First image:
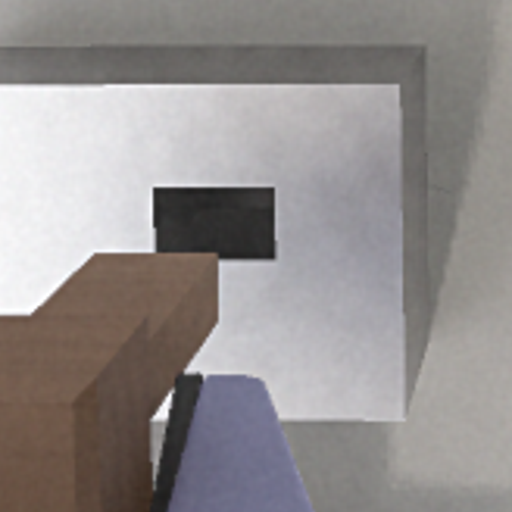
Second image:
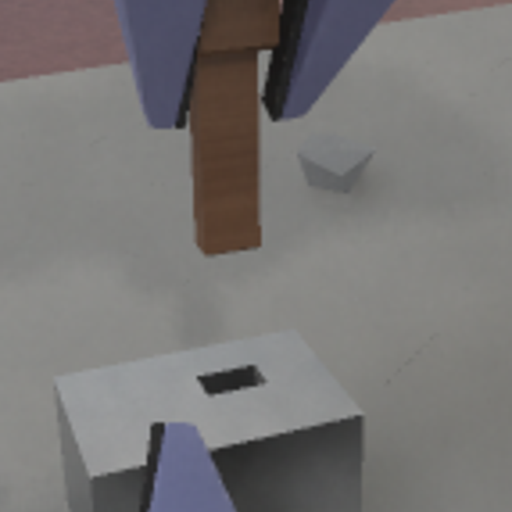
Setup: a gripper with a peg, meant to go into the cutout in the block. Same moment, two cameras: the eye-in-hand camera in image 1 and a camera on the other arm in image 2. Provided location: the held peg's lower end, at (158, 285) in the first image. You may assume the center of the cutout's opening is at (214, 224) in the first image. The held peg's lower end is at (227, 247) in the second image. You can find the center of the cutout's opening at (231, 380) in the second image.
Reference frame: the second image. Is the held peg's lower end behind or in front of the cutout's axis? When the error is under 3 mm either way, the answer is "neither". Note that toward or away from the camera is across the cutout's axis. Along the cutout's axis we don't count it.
neither
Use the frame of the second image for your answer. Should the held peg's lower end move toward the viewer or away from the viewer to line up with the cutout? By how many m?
0.0005 m toward
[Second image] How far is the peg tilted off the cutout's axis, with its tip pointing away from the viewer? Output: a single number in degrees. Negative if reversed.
0.0
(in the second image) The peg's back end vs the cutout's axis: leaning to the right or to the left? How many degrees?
0.2 degrees right
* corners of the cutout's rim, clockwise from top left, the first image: (152, 187), (274, 187), (275, 260), (154, 260)
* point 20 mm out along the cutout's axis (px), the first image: (164, 282)
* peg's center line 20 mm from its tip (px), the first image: (91, 363)
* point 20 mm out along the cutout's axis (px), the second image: (228, 266)
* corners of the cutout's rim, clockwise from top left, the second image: (196, 376), (254, 364), (268, 383), (207, 396)
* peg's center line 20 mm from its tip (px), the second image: (224, 119)
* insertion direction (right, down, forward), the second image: [0.01, 0.91, 0.42]
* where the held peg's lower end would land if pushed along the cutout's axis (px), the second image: (231, 378)
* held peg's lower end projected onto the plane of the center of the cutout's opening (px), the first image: (216, 217)
